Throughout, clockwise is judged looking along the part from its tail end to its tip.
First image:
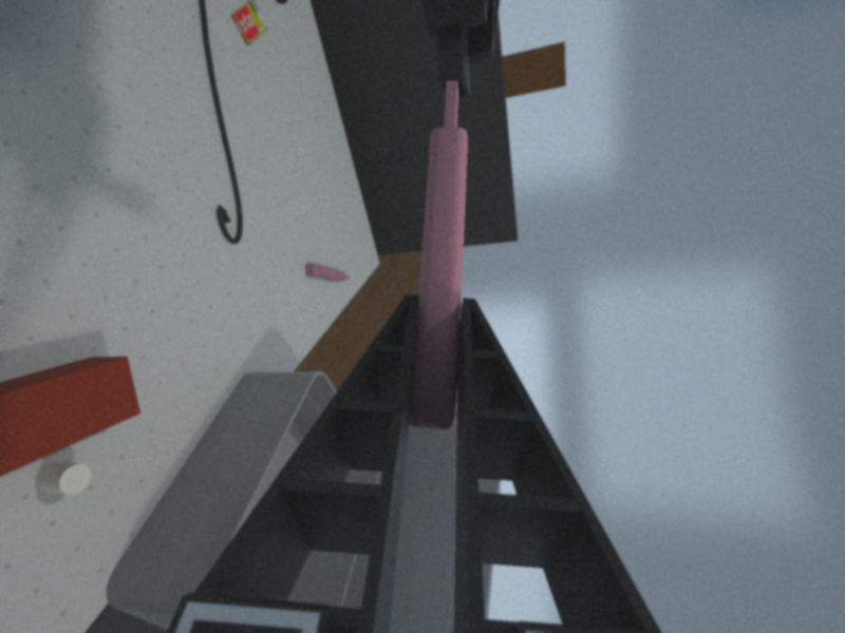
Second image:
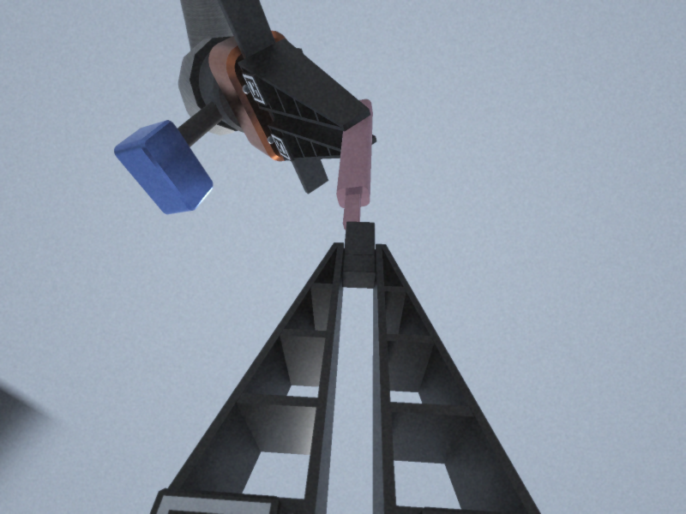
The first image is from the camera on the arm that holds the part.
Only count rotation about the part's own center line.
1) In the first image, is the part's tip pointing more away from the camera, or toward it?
away
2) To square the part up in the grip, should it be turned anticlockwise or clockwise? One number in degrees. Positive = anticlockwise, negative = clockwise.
-5
